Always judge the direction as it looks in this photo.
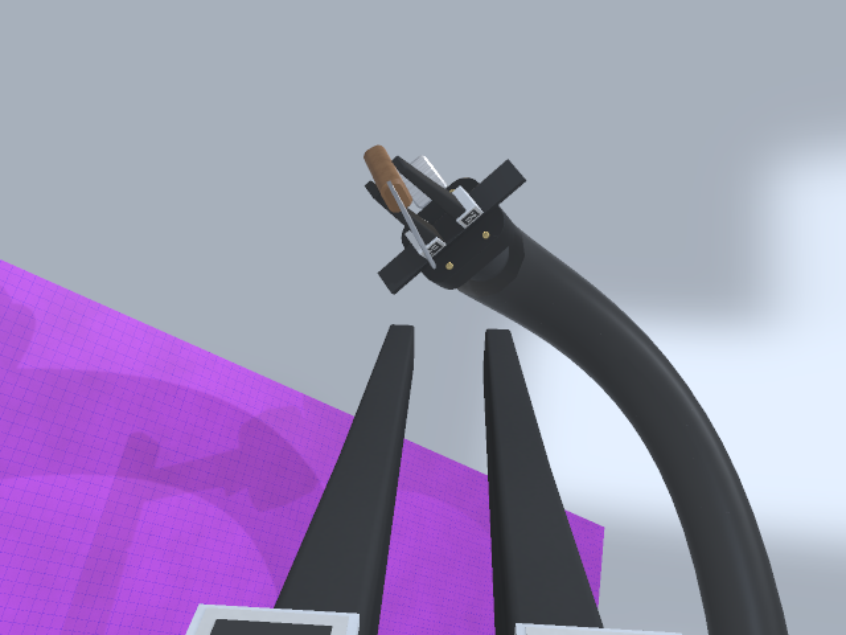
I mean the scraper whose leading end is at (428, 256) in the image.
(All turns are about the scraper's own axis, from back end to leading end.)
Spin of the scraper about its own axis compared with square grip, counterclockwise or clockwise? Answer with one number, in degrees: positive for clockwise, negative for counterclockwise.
+14
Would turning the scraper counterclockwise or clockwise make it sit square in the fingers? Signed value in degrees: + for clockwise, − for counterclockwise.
-14
